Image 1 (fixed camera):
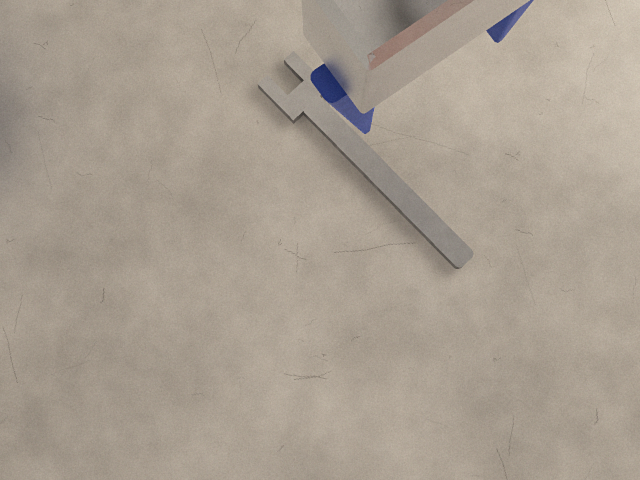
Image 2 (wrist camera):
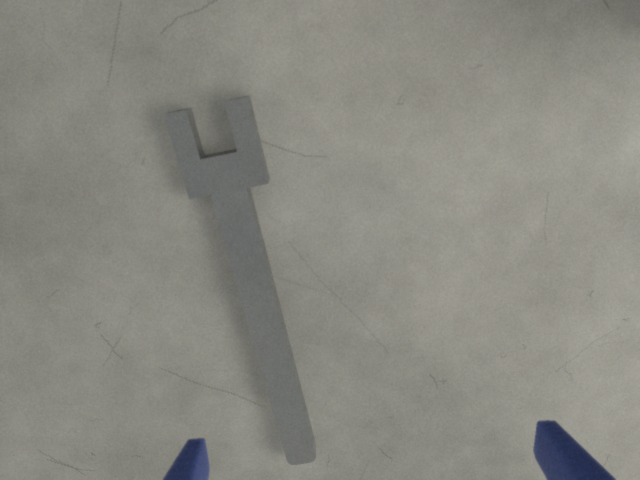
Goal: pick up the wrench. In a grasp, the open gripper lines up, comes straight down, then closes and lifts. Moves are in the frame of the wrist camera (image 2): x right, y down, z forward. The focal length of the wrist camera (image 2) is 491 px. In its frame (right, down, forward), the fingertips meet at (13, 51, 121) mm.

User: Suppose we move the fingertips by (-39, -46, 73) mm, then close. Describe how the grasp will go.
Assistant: It's held firmly, and lifts cleanly.
